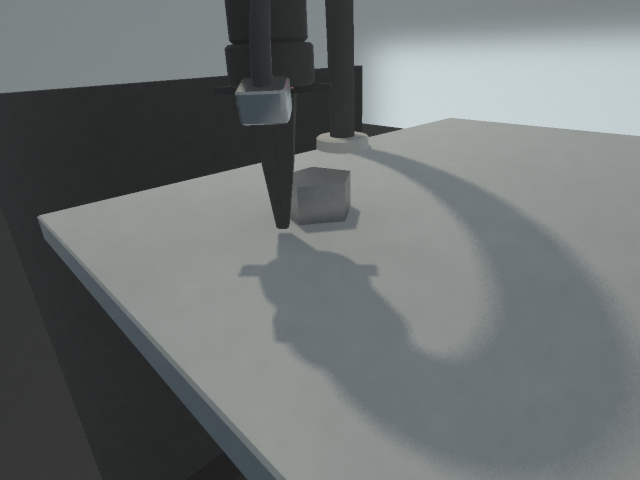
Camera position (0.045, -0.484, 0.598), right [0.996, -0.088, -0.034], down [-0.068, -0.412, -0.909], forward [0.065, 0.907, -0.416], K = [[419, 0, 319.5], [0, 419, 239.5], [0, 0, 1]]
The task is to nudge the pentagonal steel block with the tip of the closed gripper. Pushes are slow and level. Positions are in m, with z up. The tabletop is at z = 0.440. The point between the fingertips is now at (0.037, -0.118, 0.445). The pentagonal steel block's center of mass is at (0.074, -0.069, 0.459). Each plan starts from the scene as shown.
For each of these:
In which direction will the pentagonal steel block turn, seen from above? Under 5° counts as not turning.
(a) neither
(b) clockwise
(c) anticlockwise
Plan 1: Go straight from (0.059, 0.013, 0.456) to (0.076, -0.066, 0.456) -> b
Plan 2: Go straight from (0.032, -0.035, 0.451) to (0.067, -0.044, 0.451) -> b
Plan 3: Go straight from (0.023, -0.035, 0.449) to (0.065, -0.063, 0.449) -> a
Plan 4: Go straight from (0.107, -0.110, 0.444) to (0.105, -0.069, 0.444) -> c
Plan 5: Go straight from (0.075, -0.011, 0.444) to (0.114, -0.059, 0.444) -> b
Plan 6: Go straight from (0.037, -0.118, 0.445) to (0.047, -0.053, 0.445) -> b
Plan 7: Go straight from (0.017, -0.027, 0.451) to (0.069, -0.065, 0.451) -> a
